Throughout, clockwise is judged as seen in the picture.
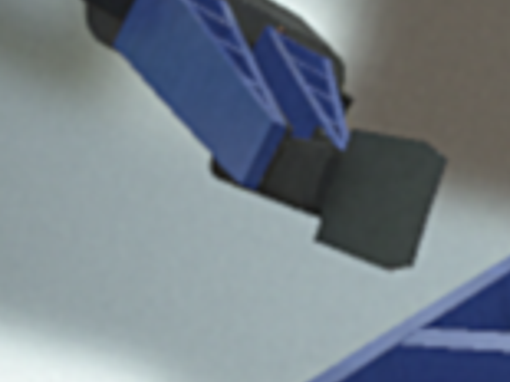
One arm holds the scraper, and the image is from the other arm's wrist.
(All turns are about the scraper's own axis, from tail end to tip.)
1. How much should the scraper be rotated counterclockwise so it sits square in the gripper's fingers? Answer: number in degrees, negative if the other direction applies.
0
